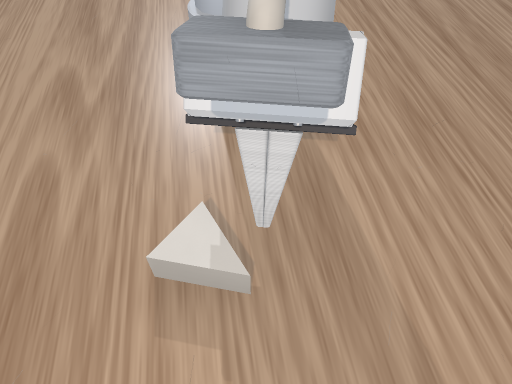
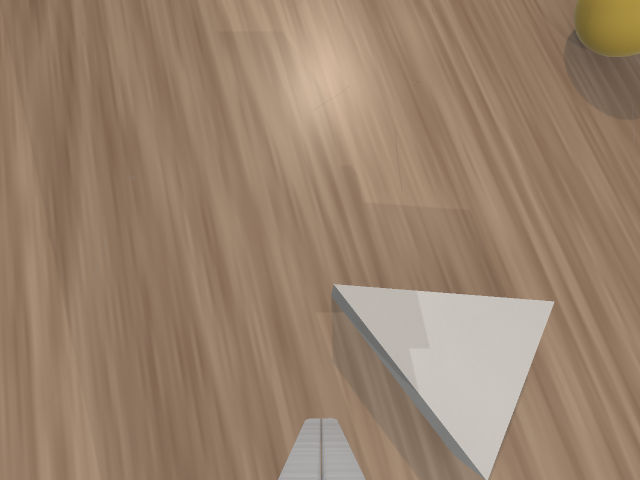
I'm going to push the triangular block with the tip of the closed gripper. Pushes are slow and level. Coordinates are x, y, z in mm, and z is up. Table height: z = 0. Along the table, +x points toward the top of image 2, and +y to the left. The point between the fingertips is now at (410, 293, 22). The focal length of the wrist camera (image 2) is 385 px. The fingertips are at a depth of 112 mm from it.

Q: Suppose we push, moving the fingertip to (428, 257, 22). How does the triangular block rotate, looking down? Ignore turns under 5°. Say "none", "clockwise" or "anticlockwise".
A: none

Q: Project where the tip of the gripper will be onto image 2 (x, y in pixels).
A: (438, 359)

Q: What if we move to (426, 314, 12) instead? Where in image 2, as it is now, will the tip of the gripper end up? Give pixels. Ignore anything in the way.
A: (256, 366)
